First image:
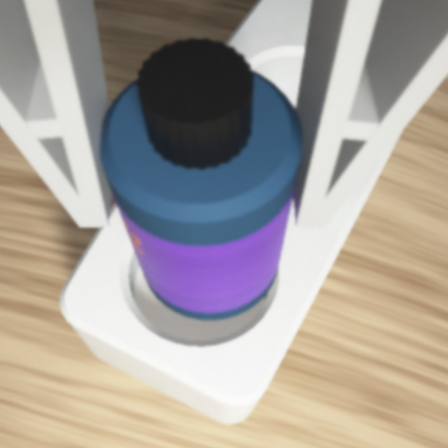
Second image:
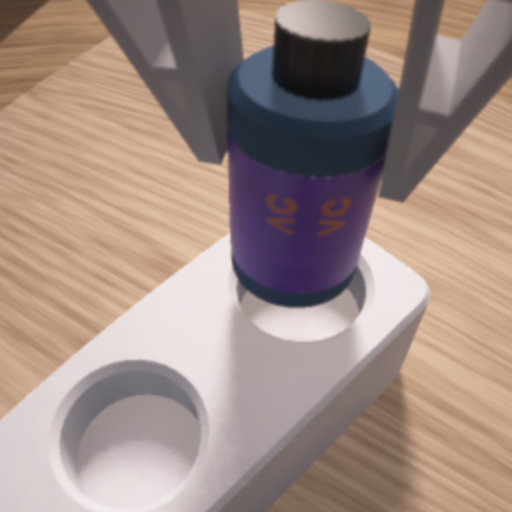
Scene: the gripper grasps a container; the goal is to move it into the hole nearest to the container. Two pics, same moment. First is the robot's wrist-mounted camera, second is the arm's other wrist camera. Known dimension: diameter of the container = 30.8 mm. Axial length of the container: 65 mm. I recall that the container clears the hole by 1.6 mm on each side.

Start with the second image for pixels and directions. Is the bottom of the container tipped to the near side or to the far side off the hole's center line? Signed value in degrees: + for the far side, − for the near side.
1.6

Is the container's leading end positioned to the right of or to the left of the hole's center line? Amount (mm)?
Left, 2.4 mm

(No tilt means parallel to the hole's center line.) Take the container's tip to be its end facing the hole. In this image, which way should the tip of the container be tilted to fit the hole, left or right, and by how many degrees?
Right, 2.2 degrees

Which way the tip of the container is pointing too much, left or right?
It points too much to the left.
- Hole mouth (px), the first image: (199, 270)
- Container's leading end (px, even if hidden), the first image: (210, 258)
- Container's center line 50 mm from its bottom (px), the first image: (200, 139)
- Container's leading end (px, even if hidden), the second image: (293, 261)
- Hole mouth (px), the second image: (302, 281)
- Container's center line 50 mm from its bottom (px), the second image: (314, 92)
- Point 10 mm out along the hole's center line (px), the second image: (304, 256)
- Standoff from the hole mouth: 7.3 mm
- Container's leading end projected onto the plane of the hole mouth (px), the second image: (292, 279)
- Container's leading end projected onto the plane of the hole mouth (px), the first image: (209, 269)
